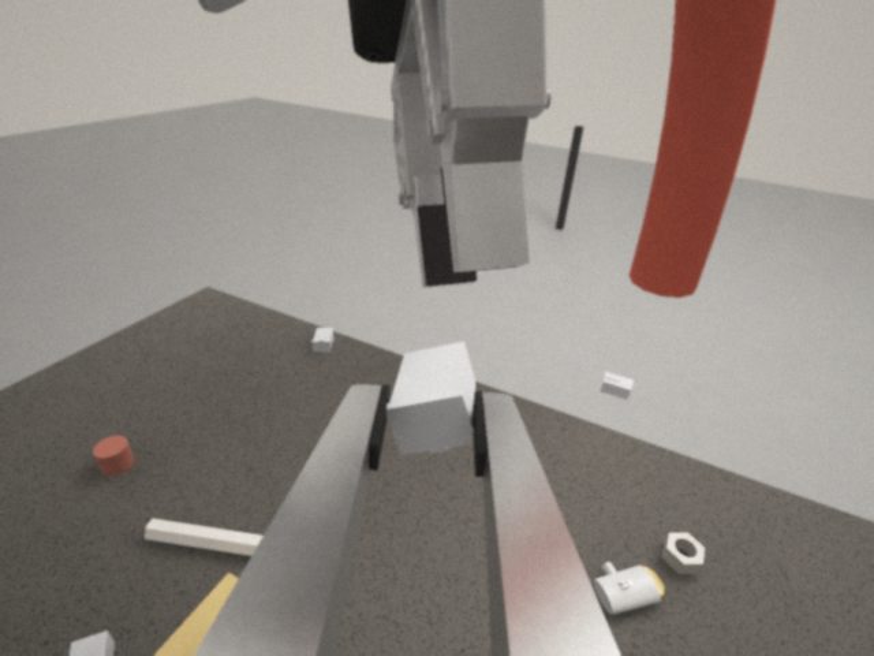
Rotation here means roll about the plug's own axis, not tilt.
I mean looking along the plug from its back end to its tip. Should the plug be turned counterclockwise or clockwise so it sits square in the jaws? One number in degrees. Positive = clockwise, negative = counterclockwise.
19
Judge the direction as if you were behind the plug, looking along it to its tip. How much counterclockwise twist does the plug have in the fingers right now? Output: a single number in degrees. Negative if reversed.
19
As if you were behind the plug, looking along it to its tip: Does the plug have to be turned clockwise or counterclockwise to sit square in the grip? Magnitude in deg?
19° clockwise
